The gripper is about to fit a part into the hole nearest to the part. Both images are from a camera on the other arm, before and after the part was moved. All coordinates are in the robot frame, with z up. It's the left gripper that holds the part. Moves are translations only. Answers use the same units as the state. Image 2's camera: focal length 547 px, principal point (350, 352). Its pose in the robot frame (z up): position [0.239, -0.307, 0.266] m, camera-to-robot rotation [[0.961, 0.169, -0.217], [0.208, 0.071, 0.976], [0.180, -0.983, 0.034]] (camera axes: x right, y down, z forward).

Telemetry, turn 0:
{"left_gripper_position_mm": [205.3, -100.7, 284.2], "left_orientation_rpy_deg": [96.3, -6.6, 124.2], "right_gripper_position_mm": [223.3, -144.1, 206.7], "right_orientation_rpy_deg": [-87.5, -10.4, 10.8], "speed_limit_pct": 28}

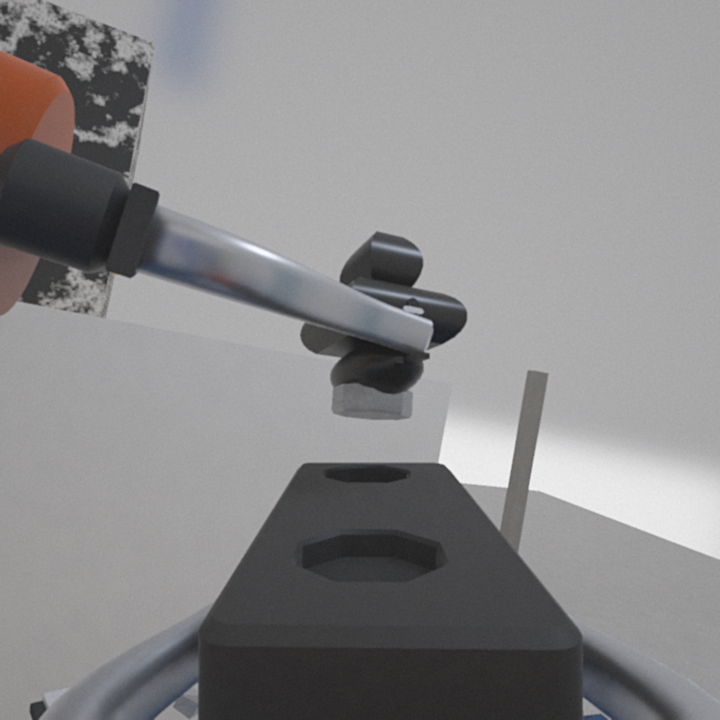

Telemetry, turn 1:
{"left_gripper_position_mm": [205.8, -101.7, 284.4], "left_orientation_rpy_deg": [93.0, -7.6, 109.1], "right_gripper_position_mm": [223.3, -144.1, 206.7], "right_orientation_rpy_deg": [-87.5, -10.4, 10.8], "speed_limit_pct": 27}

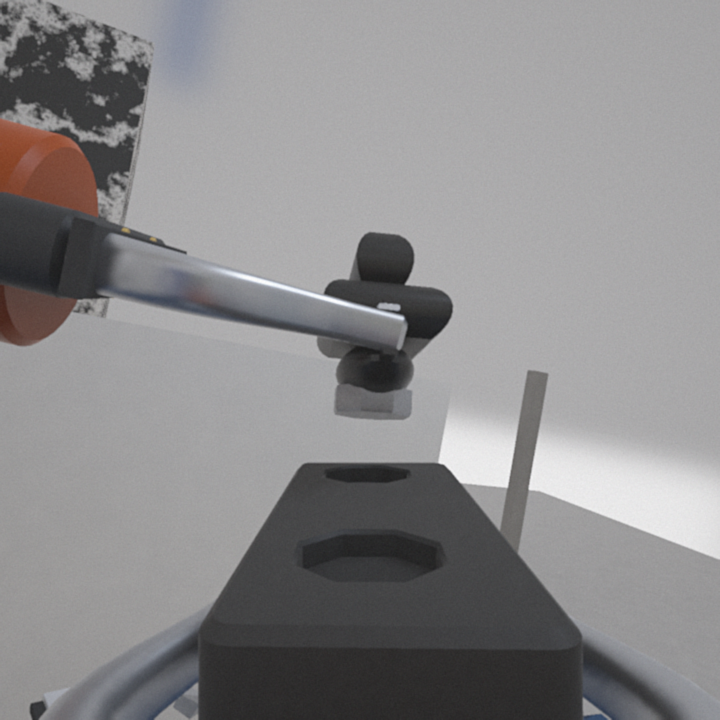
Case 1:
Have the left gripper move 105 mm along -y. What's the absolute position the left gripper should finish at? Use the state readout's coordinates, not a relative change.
[205.8, -206.7, 284.4]
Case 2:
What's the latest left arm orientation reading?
[93.0, -7.6, 109.1]
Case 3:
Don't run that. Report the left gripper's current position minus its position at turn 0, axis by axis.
[0.5, -1.0, 0.2]
